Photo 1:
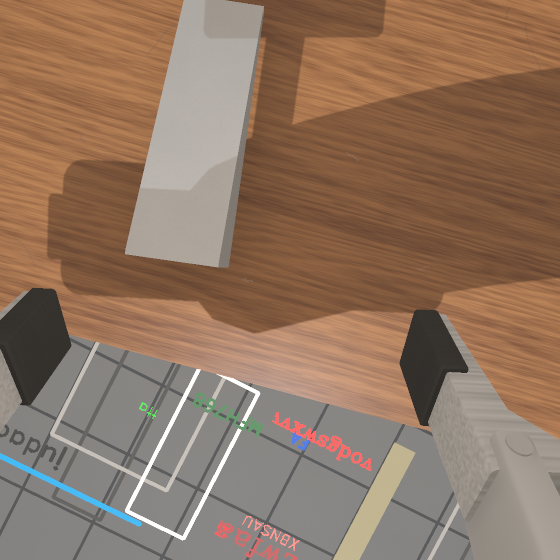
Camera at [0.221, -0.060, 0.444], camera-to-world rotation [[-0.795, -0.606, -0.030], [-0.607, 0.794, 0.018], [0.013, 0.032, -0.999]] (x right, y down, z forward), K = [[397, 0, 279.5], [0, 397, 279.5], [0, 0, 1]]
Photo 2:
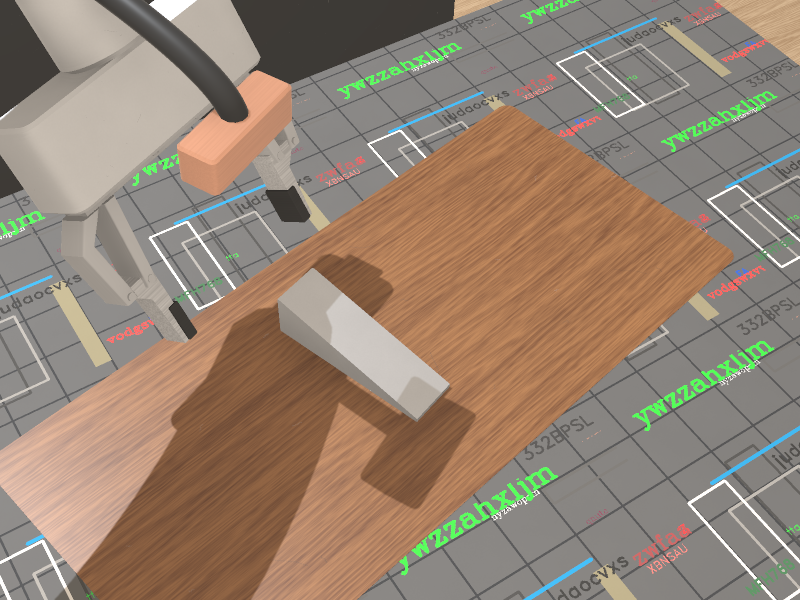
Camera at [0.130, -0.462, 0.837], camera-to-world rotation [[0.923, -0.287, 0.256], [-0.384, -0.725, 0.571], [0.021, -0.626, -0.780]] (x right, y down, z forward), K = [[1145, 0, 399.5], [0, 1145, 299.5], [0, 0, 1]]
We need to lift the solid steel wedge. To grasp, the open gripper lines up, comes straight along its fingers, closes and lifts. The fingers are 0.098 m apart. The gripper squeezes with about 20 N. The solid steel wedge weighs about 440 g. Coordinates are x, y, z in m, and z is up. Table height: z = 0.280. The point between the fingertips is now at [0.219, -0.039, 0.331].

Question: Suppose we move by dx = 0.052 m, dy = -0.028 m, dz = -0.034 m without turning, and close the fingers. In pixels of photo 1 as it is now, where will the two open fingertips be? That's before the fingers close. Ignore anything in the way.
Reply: [43, 160] and [310, 176]

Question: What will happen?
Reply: It's held firmly, and lifts cleanly.
